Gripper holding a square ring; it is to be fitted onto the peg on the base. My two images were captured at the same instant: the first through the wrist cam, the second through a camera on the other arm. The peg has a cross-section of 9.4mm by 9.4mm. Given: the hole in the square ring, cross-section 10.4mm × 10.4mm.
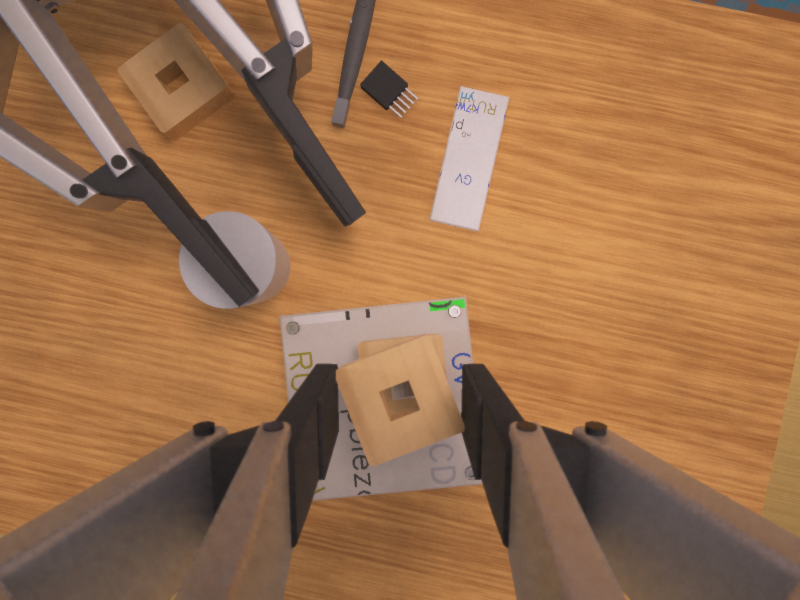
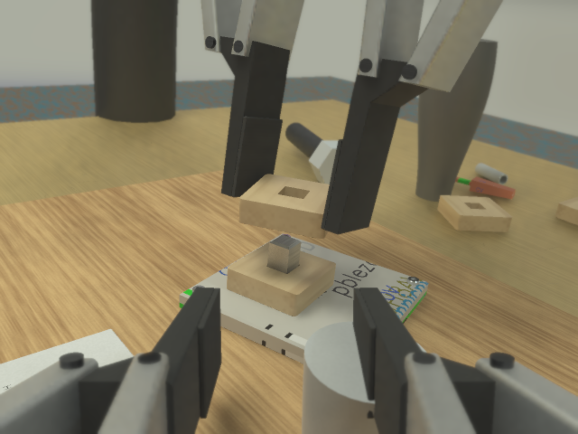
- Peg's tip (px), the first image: (403, 386)
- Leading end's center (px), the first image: (400, 395)
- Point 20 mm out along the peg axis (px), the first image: (403, 397)
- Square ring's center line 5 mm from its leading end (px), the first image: (399, 397)
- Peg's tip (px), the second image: (285, 240)
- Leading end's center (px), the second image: (291, 215)
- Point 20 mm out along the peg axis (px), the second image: (289, 193)
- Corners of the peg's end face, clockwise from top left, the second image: (272, 240), (282, 234), (298, 239), (288, 246)
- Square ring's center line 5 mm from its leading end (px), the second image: (292, 204)
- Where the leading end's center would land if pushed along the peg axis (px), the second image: (289, 240)
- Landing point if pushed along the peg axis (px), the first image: (400, 389)
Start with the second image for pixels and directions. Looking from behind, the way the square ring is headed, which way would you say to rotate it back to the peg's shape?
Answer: Clockwise.
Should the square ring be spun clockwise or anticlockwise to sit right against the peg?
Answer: clockwise
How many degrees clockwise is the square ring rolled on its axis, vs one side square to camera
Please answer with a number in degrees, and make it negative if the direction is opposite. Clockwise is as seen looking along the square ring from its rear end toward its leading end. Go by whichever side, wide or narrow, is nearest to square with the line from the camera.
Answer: 14
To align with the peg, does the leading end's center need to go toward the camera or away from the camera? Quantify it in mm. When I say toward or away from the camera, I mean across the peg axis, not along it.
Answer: Toward, 0.2 mm
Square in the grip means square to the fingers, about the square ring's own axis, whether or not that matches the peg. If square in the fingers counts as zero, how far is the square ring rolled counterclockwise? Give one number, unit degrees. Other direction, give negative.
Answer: 21
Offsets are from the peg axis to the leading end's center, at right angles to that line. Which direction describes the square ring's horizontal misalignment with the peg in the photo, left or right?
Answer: Right
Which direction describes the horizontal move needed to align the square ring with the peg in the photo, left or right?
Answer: Left
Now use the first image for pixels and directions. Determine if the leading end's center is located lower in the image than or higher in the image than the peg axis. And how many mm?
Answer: Lower, 1.1 mm
